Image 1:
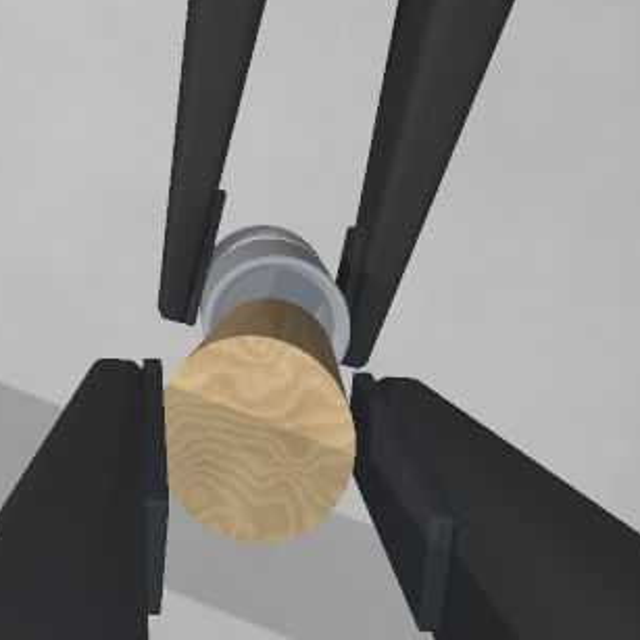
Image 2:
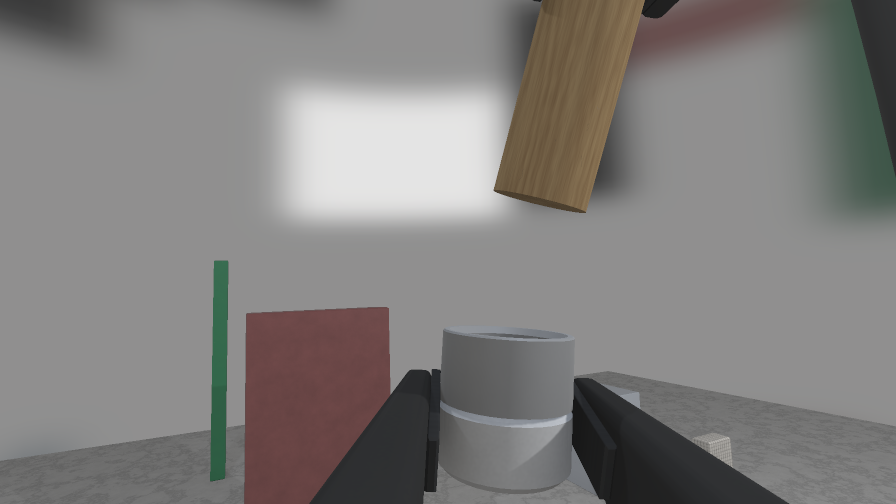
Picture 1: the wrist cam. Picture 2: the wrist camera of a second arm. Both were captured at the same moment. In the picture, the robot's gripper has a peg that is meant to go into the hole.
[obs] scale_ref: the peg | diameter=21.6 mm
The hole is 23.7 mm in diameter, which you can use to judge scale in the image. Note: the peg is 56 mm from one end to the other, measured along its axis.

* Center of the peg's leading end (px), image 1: [270, 363]
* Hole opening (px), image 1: [276, 328]
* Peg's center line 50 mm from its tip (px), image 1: [255, 425]
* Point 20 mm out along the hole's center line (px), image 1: [289, 365]
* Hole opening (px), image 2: [507, 331]
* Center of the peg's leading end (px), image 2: [538, 201]
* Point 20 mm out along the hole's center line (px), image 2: [511, 245]
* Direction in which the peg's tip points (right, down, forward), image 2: [-0.24, 0.97, 0.08]
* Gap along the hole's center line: 30 mm
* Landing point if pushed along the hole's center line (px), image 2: [533, 334]
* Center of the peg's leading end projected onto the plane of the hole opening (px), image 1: [254, 308]
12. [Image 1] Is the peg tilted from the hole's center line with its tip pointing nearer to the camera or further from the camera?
Further
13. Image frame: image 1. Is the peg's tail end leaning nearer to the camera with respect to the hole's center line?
Yes
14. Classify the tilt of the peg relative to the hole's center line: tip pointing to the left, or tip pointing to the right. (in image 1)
Right
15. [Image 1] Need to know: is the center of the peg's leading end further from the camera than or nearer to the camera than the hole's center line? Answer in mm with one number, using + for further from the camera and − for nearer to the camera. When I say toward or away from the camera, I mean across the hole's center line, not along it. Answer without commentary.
-5
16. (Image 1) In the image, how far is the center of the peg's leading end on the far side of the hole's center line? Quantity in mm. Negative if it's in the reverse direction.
-5
